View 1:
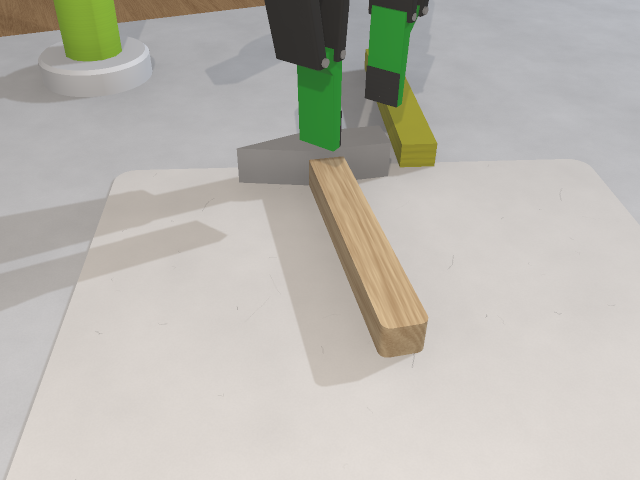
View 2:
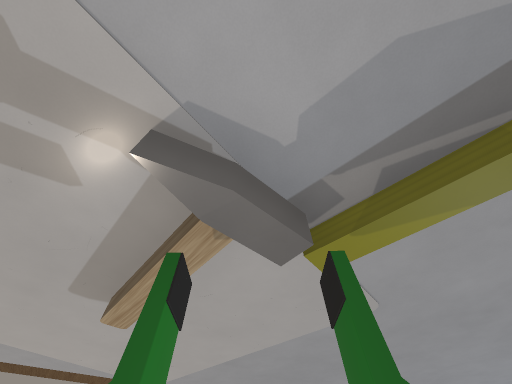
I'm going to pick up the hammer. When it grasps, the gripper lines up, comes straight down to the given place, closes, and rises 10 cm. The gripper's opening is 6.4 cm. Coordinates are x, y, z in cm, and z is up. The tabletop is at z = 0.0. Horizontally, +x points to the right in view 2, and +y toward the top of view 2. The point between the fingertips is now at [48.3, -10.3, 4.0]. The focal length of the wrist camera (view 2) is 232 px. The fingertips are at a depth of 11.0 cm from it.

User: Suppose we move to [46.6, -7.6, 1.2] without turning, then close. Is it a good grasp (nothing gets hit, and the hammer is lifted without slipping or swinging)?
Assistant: Yes.

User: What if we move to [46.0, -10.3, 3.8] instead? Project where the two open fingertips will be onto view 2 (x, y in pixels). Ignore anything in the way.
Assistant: [142, 265] and [276, 264]

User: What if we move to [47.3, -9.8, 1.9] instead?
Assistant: [176, 231] and [297, 229]

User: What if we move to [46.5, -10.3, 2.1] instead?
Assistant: [163, 239] and [282, 238]
